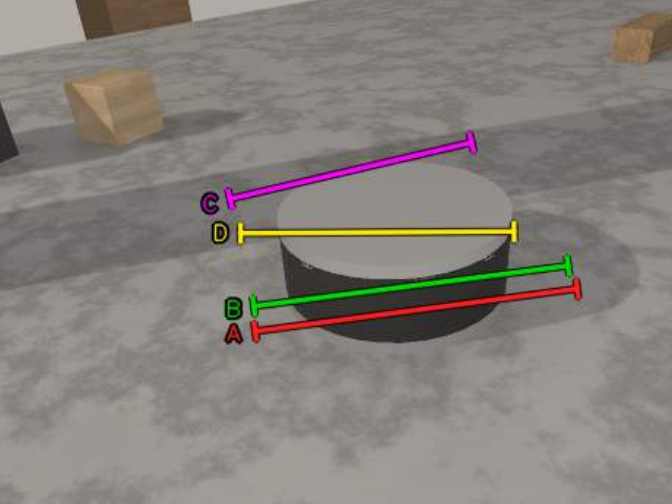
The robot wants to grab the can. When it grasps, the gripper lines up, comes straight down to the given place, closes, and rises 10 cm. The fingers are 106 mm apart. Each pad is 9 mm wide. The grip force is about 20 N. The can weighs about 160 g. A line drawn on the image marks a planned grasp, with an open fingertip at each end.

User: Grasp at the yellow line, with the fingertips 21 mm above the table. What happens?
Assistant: It's held firmly, and lifts cleanly.
